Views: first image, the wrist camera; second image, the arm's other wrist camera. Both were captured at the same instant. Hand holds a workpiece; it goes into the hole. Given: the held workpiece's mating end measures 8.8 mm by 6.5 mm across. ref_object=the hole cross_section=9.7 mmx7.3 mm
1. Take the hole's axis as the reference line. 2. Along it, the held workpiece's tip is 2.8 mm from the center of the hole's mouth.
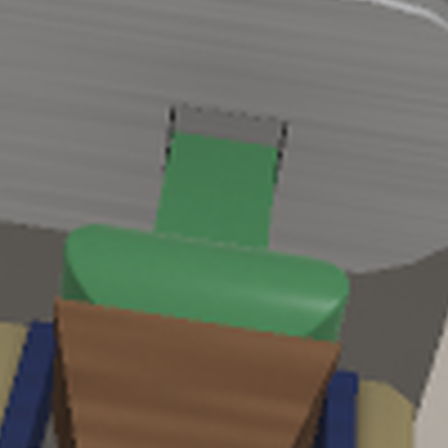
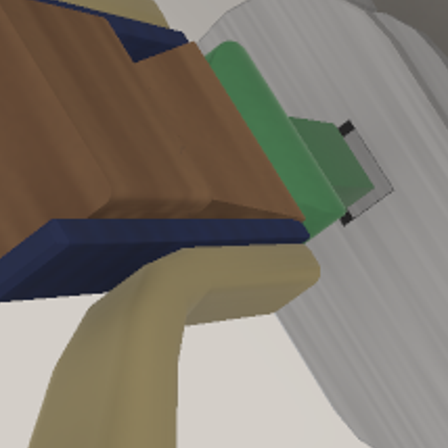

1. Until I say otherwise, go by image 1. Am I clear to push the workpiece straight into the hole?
Yes. It's lined up and straight, so slide it straight in.
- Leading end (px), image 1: (221, 167)
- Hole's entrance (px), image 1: (224, 147)
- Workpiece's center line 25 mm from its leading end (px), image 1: (187, 387)
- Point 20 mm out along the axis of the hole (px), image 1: (199, 310)
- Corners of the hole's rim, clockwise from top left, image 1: (173, 105), (286, 123), (273, 188), (165, 171)
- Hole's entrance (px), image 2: (346, 173)
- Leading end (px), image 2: (334, 172)
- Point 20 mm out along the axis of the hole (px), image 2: (246, 164)
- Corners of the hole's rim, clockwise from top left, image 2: (301, 156), (349, 120), (392, 189), (344, 224)
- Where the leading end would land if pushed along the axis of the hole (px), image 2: (346, 173)
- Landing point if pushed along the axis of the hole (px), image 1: (224, 147)
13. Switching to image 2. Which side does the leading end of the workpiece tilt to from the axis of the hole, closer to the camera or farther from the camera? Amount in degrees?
0.0 degrees
